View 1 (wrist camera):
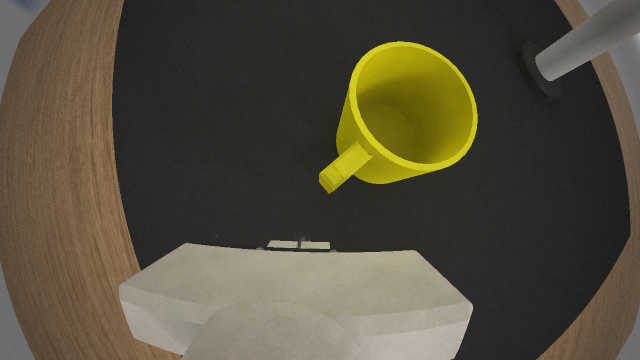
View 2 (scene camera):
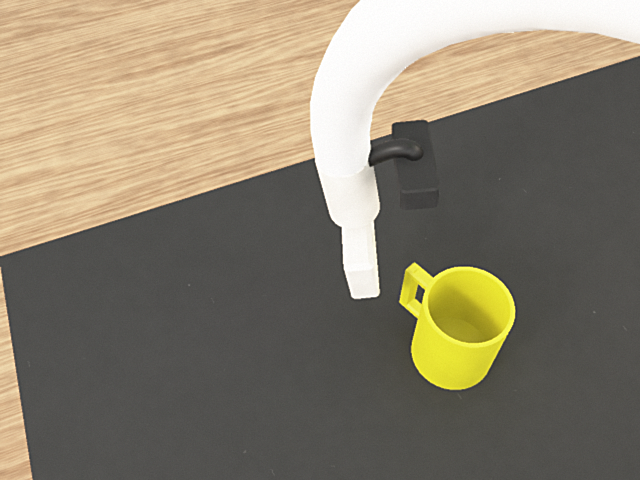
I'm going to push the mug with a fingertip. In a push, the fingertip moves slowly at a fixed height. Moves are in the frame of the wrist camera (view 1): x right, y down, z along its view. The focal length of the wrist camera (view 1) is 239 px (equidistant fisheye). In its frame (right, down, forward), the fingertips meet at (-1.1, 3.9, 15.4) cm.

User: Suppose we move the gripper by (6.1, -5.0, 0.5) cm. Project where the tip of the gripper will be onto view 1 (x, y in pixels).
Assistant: (392, 163)

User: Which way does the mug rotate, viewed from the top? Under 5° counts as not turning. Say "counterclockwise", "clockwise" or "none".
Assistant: counterclockwise

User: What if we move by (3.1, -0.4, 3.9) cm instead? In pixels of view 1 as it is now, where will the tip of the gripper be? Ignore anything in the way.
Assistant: (344, 223)

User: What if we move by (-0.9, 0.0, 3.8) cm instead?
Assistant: (295, 228)

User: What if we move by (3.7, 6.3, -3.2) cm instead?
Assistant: (362, 344)

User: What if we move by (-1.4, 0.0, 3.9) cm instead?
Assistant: (290, 228)
